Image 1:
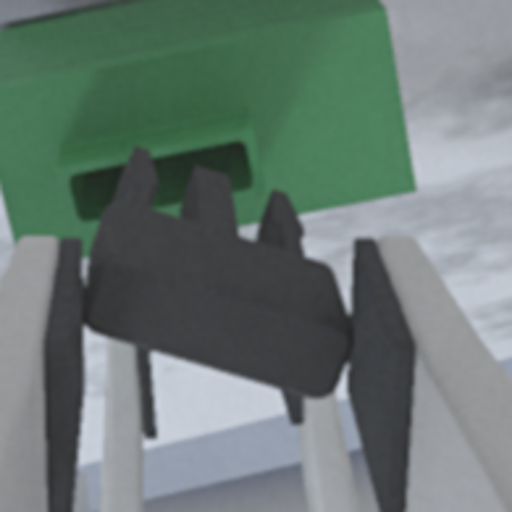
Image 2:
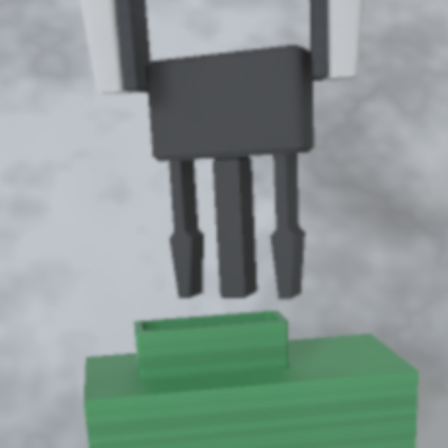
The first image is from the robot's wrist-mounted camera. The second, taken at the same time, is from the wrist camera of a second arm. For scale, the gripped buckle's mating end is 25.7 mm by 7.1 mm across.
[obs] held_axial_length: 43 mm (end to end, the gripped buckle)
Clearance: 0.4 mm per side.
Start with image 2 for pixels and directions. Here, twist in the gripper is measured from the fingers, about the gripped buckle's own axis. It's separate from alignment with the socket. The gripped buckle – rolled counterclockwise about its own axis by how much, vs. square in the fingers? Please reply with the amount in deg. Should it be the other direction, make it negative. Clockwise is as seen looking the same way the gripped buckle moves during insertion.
-18
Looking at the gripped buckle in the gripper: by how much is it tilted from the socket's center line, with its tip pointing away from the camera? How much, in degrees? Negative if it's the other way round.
-3
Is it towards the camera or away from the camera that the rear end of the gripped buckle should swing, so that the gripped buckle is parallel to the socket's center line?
towards
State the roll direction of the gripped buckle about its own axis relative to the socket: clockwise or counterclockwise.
clockwise
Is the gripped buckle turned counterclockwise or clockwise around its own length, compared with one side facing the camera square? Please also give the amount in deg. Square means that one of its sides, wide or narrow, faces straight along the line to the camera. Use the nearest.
22° clockwise
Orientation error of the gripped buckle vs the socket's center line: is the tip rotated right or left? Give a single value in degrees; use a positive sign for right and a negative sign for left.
0
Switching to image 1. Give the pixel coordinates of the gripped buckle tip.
[204, 192]
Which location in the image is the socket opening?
[161, 181]
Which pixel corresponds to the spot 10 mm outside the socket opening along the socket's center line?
[162, 210]
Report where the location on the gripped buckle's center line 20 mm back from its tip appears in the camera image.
[210, 247]
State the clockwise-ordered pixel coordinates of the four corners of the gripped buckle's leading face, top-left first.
[134, 145], [289, 193], [272, 238], [119, 190]
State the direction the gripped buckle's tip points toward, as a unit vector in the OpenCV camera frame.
[0.00, -0.22, 0.98]
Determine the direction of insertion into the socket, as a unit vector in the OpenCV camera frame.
[-0.01, -0.27, 0.96]
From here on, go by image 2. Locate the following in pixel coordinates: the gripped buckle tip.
[239, 296]
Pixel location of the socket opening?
[209, 321]
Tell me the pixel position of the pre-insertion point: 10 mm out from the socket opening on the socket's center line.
[206, 270]
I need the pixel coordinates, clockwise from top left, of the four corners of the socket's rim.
[140, 321], [272, 311], [280, 320], [142, 331]
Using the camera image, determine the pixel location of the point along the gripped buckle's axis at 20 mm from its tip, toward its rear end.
[233, 189]
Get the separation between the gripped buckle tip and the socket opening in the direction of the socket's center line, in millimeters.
4.7
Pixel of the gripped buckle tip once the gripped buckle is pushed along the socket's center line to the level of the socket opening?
[240, 319]
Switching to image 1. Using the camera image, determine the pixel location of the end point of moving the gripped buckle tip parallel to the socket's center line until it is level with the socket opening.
[202, 179]
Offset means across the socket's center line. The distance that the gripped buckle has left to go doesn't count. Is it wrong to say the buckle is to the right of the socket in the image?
No
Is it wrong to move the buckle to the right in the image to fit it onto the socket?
Yes
